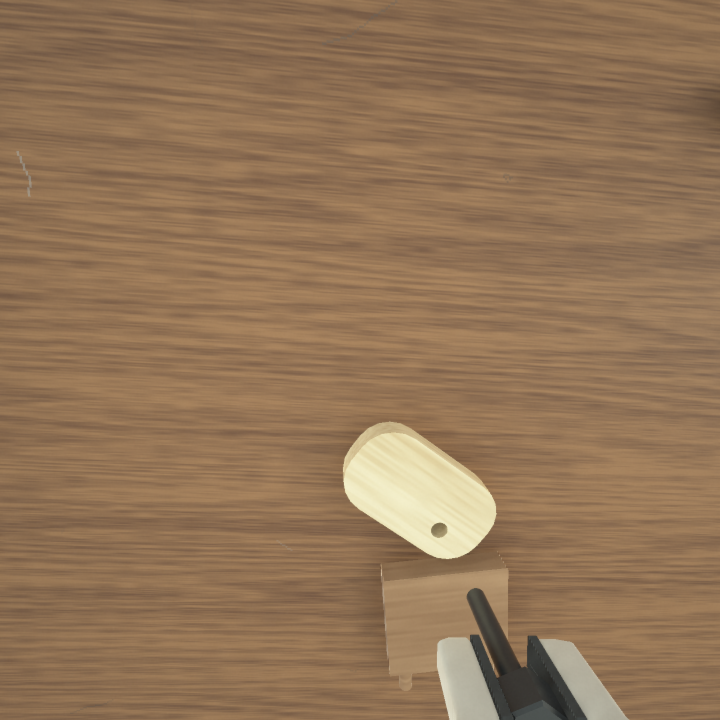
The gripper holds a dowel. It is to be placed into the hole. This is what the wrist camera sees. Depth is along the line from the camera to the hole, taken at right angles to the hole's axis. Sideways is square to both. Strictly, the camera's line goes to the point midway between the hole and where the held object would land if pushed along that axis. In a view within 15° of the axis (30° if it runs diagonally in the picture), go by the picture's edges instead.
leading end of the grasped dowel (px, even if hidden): (475, 595)
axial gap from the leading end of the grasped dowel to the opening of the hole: 31 mm
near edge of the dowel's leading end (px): (472, 589)
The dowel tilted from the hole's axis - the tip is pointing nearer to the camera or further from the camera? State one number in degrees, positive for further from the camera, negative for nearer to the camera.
11.3
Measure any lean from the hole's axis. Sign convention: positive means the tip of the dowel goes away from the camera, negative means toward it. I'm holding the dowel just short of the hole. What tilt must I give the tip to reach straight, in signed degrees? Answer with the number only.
-11.3
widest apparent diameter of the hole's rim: 17 px
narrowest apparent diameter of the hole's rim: 15 px
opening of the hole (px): (439, 530)
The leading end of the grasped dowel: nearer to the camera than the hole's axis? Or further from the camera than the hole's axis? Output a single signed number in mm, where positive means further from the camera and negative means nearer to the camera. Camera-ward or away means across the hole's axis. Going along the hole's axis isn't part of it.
-3
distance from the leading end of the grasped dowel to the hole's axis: 4 mm
